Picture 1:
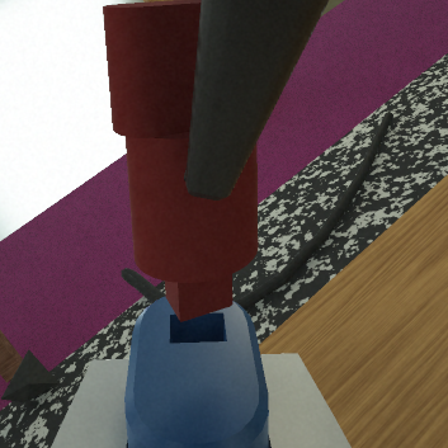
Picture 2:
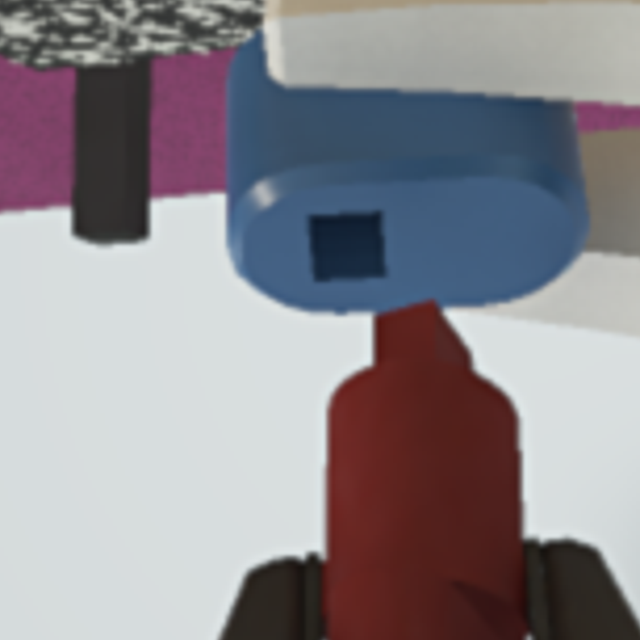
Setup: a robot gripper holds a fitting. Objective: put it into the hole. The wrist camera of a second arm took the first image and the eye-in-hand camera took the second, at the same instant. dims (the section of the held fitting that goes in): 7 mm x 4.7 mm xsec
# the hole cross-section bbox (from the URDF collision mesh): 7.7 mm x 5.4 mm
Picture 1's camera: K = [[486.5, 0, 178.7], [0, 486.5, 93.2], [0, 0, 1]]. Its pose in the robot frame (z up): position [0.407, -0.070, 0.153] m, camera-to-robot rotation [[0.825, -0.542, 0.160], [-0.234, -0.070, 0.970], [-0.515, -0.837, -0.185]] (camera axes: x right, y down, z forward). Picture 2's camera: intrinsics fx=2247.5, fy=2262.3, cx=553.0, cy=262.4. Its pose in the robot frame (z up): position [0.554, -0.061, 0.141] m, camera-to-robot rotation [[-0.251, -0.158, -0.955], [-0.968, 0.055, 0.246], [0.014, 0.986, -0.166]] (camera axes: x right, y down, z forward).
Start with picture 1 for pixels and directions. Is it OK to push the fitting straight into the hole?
Not yet. Swing the fitting's back end 2° to the near side, pivoting on its tip. Turn it 22° clockwise, as seen from its back end. Shift the fitting 5.1 mm to the far side. Then guide it straight in.
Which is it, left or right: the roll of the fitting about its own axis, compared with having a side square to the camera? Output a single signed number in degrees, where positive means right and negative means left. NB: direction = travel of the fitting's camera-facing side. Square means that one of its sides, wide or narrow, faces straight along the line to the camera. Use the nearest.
23
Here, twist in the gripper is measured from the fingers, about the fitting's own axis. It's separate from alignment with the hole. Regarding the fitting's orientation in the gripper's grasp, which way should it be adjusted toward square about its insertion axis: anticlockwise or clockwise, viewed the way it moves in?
Clockwise
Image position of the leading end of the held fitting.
(198,303)
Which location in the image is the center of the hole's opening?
(197,327)
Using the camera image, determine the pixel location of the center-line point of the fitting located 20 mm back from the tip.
(192,150)
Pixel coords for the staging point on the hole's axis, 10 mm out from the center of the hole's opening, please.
(195,265)
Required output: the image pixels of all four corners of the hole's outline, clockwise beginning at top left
(170,314), (223,312), (227,341), (169,343)
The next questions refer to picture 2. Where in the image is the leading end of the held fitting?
(423,332)
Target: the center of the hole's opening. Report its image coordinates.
(347,247)
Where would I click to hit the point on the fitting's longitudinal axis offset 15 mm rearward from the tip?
(425,516)
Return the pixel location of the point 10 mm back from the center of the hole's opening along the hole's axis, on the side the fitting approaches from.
(351,359)
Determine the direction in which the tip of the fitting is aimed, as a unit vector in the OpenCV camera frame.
[-0.04, -0.79, 0.61]
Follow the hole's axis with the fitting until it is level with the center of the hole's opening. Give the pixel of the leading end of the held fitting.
(417,241)
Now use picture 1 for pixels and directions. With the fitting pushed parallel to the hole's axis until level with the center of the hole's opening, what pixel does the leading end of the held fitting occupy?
(200,356)
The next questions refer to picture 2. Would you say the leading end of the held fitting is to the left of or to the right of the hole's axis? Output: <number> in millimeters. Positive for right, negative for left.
5.1
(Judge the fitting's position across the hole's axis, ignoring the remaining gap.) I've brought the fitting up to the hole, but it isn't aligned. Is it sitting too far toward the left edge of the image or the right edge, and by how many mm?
The right edge, 5.1 mm
